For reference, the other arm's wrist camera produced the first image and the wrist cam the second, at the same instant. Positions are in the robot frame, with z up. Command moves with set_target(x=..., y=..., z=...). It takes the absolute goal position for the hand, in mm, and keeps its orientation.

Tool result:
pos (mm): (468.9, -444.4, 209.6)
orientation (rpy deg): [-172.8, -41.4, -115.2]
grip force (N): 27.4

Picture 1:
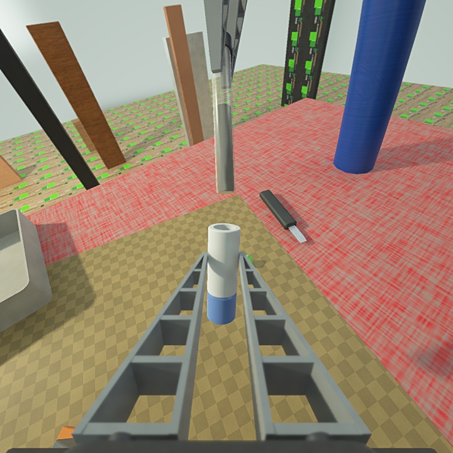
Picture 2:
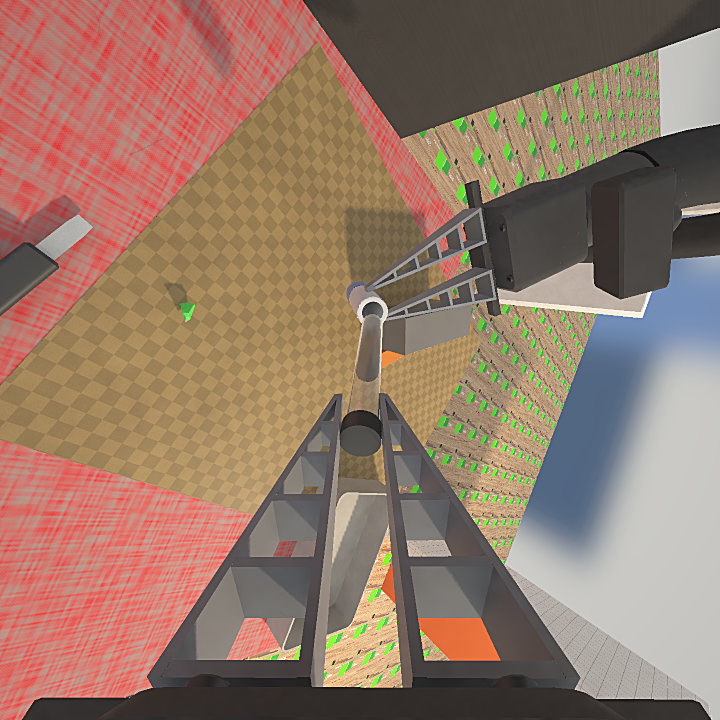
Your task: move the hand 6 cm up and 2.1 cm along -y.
set_target(x=468.9, y=-465.4, z=269.6)
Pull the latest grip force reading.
27.4 N
